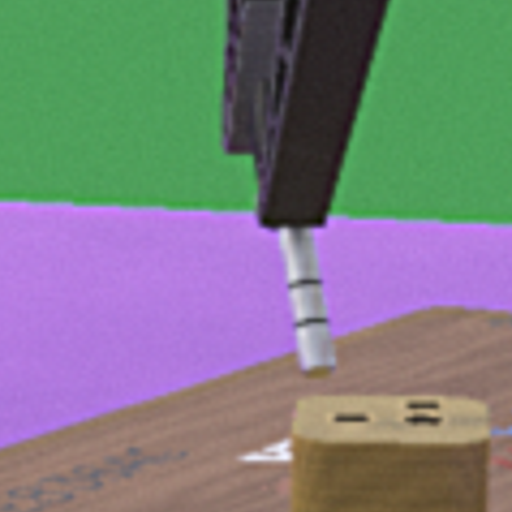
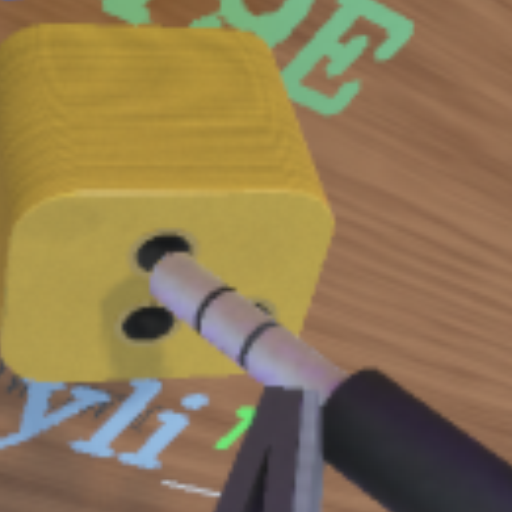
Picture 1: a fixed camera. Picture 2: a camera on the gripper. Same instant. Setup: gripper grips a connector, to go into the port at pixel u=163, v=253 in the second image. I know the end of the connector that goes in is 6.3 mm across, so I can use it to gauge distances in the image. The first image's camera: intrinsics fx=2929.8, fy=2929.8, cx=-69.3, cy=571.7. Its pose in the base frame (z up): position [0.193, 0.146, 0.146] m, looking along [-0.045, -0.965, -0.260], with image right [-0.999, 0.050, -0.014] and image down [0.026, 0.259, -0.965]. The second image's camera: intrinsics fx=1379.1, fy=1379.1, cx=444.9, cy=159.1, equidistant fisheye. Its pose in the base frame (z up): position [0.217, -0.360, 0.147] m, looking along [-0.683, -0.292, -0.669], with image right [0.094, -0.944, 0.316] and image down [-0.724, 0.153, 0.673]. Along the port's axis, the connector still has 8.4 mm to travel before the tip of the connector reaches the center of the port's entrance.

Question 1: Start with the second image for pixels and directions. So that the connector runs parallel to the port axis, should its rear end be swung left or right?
Left

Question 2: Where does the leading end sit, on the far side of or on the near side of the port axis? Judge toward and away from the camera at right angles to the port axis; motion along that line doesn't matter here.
Near side

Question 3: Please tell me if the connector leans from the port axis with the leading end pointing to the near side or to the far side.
Far side

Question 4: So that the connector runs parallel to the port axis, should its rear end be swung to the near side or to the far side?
Far side
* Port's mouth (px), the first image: [351, 418]
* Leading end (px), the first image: [319, 375]
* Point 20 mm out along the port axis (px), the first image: [353, 310]
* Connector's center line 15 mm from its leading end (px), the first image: [306, 297]
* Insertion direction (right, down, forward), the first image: [0.01, 0.97, 0.26]
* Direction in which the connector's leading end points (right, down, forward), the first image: [0.13, 0.96, -0.23]
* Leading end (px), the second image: [165, 271]
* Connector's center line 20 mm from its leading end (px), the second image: [282, 362]
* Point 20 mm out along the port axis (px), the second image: [196, 380]
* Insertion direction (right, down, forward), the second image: [-0.32, -0.67, 0.67]
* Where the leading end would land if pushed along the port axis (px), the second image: [152, 220]
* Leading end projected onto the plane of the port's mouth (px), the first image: [318, 420]

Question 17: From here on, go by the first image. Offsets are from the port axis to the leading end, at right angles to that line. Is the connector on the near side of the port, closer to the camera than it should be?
Yes

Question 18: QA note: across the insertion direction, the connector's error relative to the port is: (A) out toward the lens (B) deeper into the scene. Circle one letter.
A
